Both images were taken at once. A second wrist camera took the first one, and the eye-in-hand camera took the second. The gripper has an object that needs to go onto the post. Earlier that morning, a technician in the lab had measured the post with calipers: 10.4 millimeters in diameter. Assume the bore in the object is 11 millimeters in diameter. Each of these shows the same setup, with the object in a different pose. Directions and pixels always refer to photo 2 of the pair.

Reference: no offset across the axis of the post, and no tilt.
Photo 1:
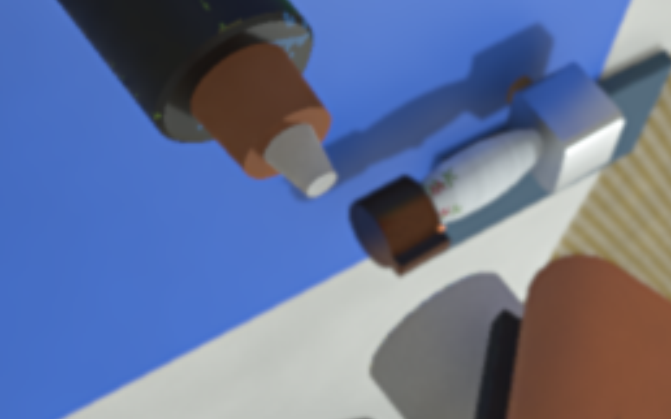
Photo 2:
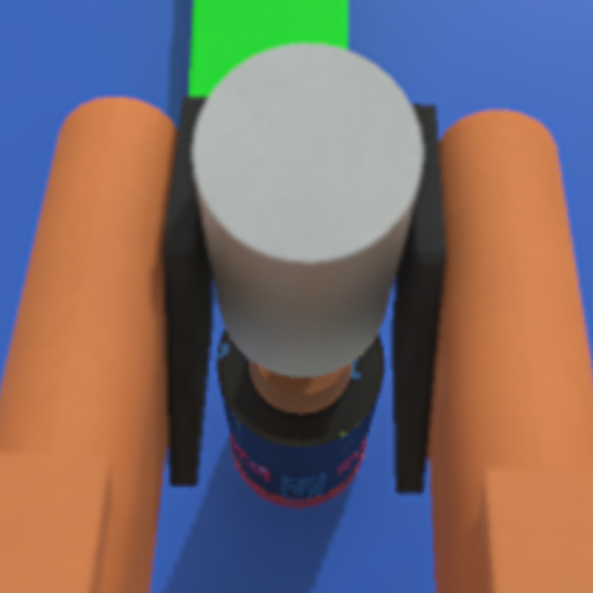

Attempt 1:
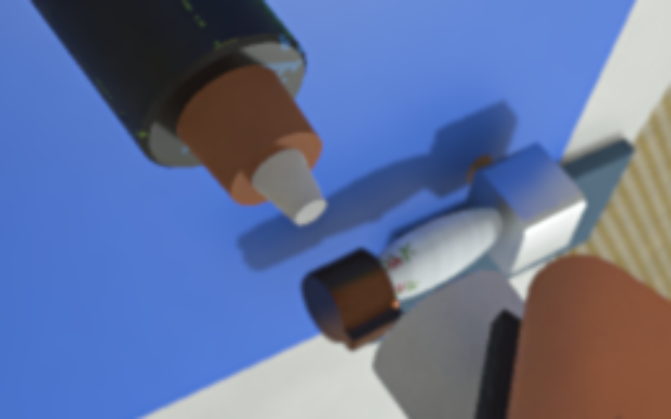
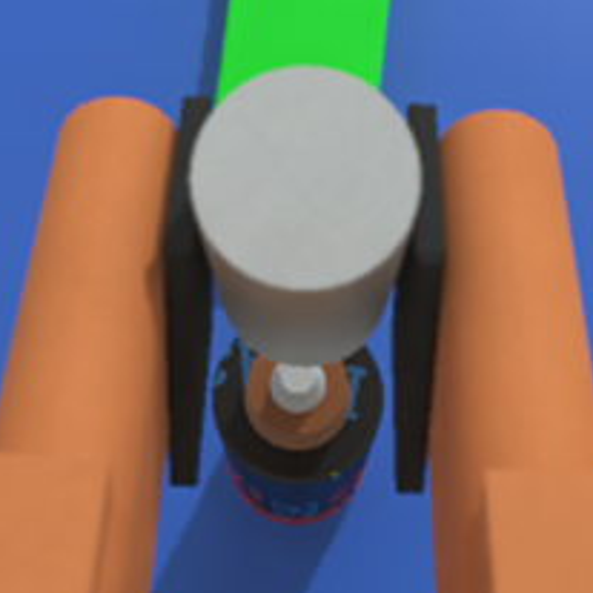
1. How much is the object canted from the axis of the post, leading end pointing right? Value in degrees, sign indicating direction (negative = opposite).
0
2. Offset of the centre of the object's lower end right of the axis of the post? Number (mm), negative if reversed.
0.5
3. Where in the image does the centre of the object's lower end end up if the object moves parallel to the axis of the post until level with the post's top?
(303, 313)
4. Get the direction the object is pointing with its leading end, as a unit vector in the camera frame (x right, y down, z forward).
[-0.01, 0.23, 0.97]

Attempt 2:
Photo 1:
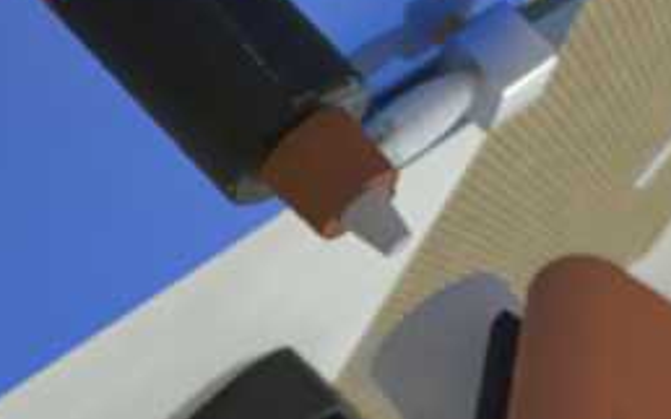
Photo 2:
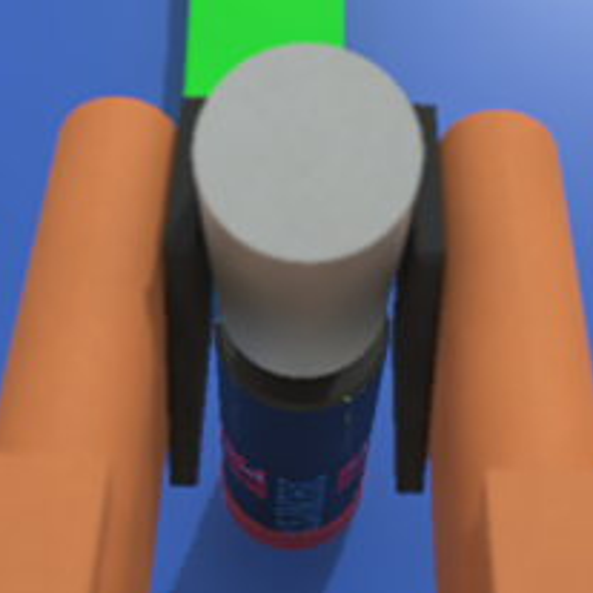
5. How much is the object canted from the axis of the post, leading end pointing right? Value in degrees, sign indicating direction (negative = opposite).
0
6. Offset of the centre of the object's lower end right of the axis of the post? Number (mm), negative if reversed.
-0.1
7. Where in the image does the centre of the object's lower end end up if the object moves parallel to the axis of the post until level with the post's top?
(300, 329)
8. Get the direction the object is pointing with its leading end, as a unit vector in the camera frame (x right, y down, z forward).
[-0.02, 0.29, 0.96]

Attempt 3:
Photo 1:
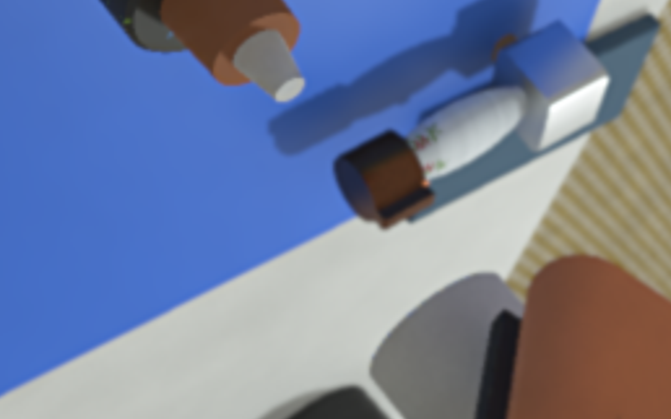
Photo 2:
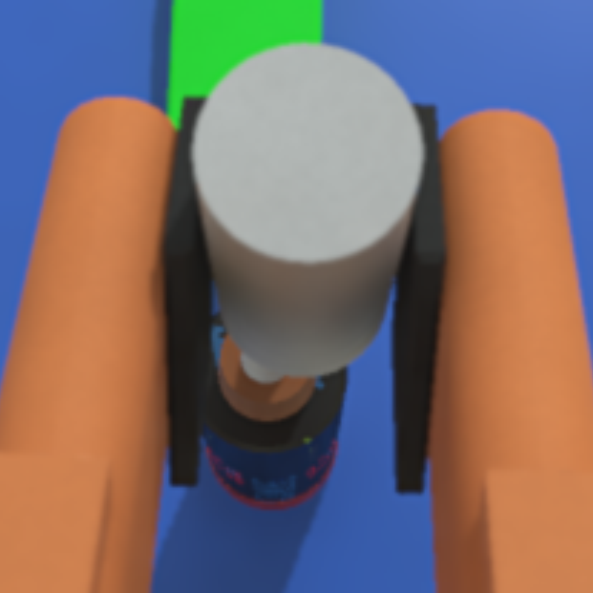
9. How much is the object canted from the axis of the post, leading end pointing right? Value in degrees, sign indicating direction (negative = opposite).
0
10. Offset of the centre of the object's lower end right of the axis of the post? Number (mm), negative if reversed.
3.4
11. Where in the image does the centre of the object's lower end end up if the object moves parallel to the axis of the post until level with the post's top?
(301, 353)
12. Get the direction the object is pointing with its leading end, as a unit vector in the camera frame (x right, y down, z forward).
[-0.02, 0.29, 0.96]

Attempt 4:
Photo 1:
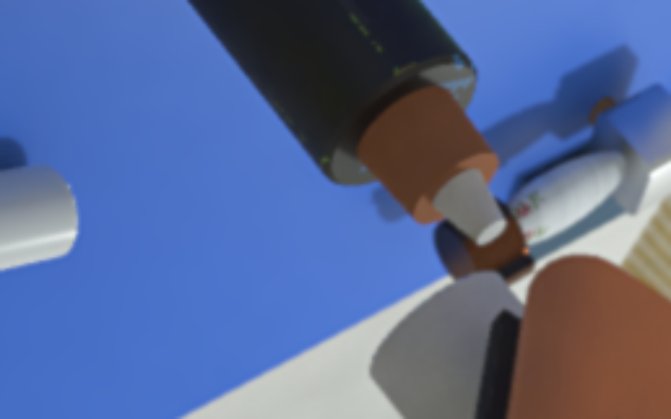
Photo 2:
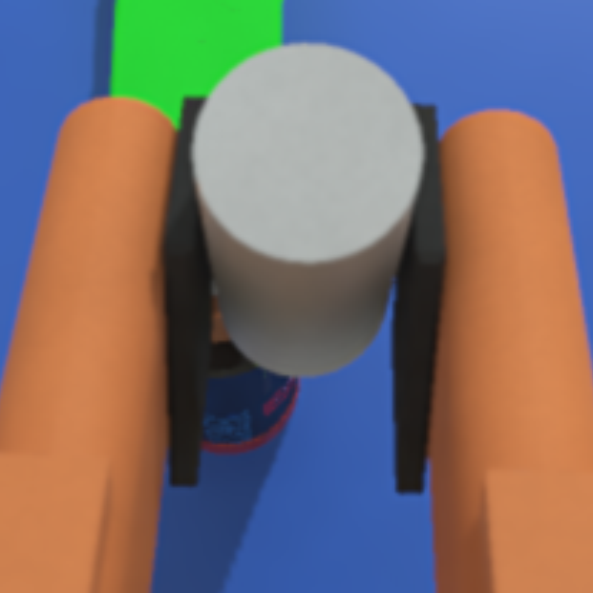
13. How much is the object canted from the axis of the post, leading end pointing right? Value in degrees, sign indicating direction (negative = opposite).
1
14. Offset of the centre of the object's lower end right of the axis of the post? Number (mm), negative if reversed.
8.0
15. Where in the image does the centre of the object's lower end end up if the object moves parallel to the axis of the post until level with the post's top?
(302, 301)
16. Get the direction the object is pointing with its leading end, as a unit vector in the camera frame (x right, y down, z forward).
[-0.02, 0.29, 0.96]

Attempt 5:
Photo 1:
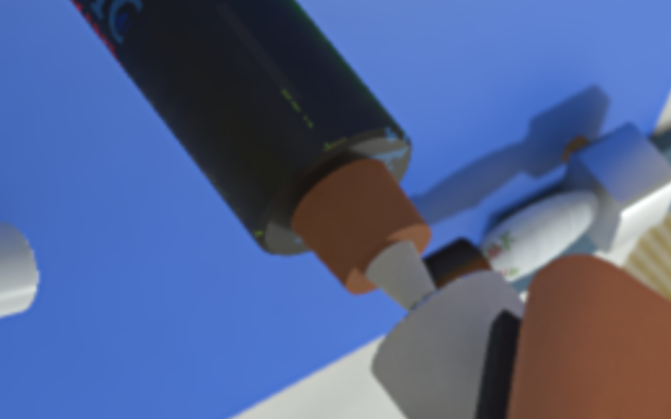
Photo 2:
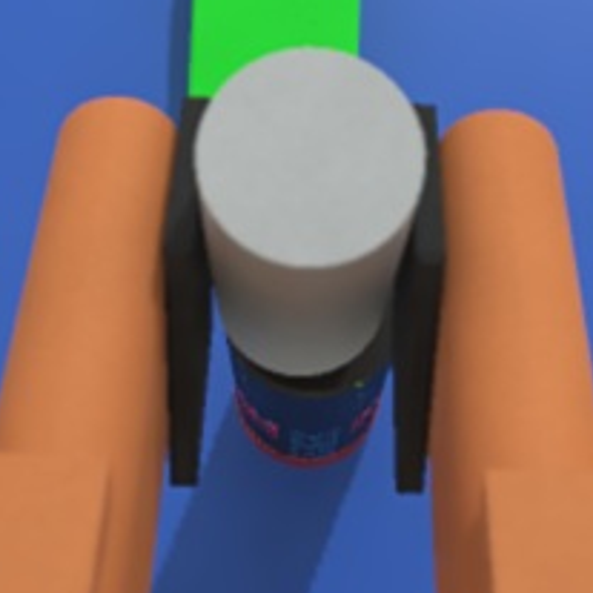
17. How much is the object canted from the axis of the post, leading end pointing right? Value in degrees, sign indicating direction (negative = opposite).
-1
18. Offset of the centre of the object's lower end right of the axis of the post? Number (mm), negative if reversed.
-1.2
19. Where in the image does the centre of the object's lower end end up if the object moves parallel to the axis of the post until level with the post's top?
(300, 299)
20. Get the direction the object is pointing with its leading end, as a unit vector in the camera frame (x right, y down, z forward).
[-0.02, 0.28, 0.96]
